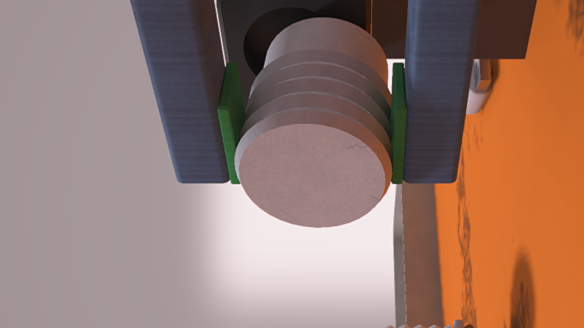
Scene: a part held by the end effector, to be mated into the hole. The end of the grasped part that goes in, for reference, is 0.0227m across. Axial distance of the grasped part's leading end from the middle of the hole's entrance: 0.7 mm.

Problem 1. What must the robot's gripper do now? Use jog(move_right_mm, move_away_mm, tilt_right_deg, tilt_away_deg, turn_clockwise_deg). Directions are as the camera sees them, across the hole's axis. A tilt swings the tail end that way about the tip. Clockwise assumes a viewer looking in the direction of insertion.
jog(-8.7, 1.3, 3, 0, 0)

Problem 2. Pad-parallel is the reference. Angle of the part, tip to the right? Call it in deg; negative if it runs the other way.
3

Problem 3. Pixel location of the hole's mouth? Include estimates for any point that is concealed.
(294, 51)

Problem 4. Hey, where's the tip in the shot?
(329, 52)

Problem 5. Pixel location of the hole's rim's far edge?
(292, 92)

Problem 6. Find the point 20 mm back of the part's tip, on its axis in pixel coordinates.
(322, 103)

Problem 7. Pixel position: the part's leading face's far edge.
(326, 86)

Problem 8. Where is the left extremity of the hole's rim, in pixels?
(243, 47)

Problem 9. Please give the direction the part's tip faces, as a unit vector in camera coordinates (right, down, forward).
[0.05, -0.73, 0.68]

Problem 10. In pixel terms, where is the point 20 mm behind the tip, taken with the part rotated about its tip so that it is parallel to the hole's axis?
(327, 103)

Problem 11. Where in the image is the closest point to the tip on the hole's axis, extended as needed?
(294, 53)

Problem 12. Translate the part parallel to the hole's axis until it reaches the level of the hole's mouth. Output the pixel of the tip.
(329, 50)

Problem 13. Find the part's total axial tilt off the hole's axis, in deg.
3

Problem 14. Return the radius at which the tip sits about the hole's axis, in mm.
9
